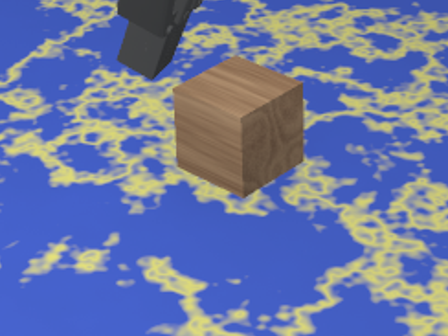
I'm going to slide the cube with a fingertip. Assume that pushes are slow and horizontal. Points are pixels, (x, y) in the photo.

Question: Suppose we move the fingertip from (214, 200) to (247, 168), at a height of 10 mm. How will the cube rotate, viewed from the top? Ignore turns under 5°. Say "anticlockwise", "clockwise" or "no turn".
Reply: anticlockwise
